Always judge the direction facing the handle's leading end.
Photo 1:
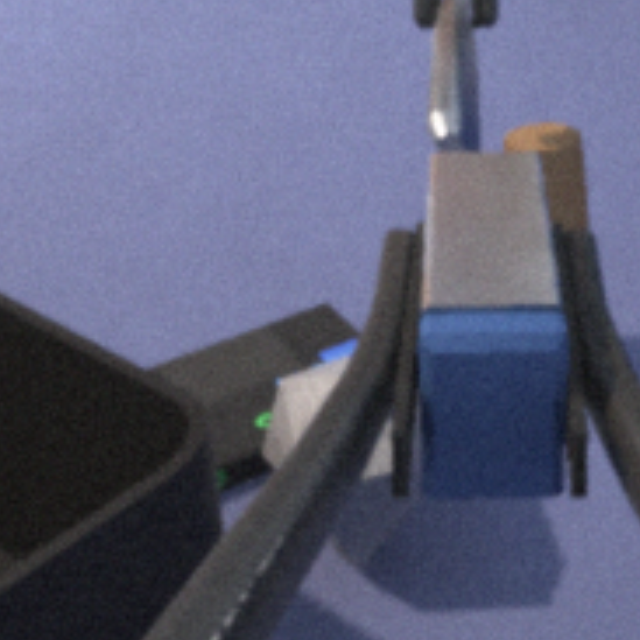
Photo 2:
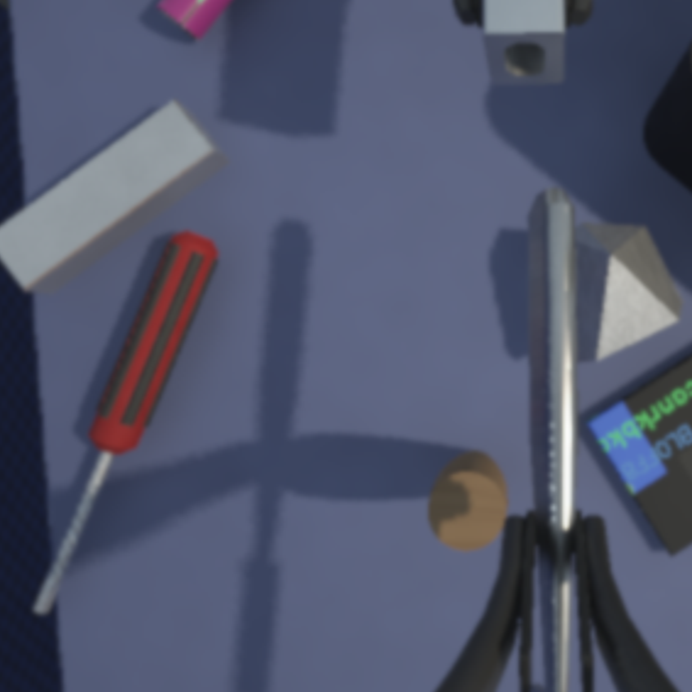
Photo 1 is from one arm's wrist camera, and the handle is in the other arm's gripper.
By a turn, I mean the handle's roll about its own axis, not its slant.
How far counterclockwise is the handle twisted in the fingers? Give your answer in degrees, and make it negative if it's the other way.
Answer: 28
